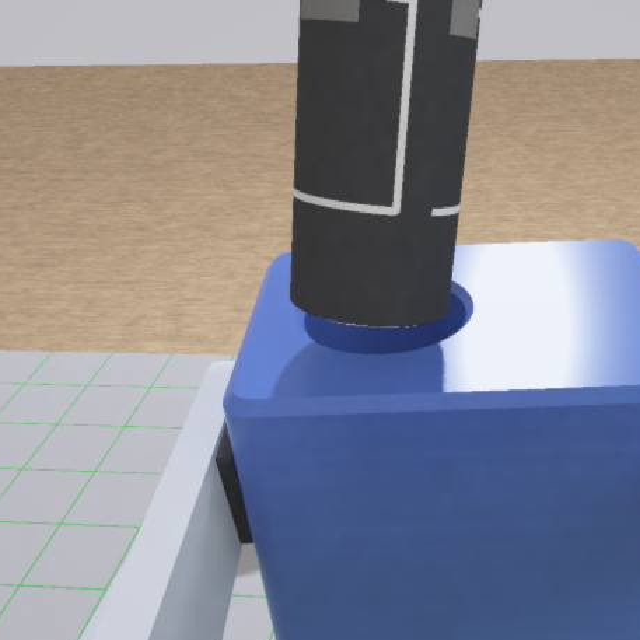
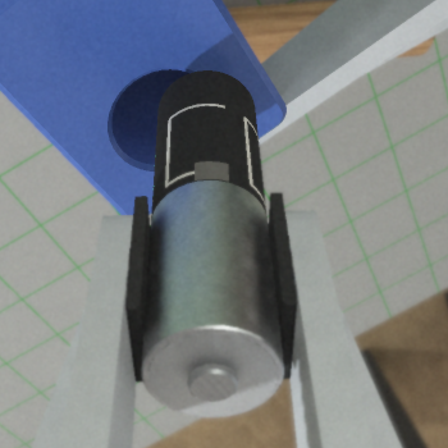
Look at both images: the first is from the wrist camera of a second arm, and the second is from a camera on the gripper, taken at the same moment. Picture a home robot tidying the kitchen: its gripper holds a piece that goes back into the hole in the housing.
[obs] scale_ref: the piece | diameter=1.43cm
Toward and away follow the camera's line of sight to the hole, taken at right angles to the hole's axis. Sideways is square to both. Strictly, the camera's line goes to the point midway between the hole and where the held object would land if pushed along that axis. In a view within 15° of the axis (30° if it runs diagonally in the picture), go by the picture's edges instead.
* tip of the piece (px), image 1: (369, 306)
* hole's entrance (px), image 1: (384, 307)
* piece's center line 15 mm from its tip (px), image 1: (382, 132)
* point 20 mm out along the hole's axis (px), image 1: (367, 96)
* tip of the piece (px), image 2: (206, 114)
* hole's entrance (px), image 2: (165, 121)
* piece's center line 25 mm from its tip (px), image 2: (209, 220)
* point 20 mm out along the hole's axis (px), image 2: (201, 199)
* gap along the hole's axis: 3 mm
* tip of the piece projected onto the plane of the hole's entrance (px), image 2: (200, 103)
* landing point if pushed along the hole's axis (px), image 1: (372, 338)
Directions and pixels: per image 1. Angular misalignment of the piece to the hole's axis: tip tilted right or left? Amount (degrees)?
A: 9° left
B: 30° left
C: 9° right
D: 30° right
A
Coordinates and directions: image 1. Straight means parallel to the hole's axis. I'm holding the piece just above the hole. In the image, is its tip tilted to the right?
No
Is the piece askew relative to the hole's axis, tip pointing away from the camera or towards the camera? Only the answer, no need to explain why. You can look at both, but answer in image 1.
towards
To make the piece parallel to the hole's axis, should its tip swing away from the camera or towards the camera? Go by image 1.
away
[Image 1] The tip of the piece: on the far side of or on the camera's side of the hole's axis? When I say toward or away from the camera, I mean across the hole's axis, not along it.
camera's side
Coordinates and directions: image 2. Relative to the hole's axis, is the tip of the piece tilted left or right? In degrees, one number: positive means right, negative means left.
14
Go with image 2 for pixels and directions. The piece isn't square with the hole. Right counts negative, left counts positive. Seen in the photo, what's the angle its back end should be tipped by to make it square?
-14°
